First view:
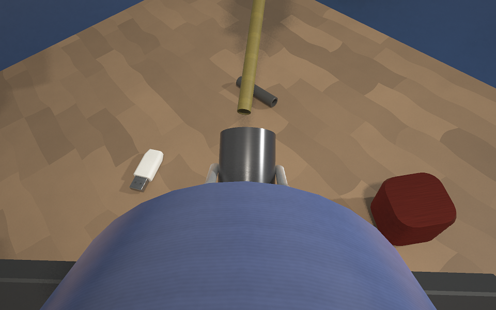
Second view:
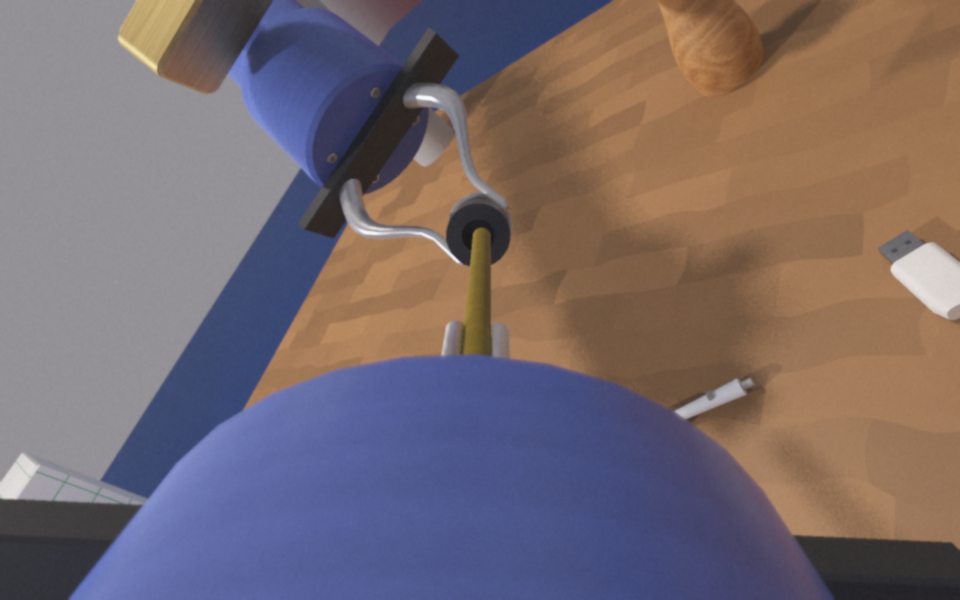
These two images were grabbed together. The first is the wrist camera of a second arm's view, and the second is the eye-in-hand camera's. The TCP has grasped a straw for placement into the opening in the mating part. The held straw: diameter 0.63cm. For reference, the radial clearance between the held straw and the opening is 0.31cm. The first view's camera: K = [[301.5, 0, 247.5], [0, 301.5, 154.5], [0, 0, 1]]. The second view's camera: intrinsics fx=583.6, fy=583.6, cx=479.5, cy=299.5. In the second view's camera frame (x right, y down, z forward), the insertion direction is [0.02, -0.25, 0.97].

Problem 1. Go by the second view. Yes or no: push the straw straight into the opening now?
No. Tilt the straw's back end 7° up in the image, pivoting on its tip. Then push it straight in.
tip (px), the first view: [243, 111]
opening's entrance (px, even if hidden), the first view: [247, 135]
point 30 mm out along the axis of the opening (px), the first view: [249, 72]
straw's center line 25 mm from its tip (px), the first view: [250, 63]
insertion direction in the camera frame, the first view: [-0.03, 0.98, -0.20]
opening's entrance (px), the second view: [478, 235]
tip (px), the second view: [481, 236]
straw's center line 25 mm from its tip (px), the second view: [480, 257]
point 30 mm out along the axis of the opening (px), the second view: [475, 249]
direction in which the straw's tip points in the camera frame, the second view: [0.02, -0.37, 0.93]
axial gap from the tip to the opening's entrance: 1.08 cm
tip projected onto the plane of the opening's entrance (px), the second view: [482, 232]
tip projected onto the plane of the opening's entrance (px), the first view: [243, 135]

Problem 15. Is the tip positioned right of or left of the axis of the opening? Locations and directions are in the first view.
left

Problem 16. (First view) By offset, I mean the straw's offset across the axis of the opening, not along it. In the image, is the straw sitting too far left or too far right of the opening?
Left
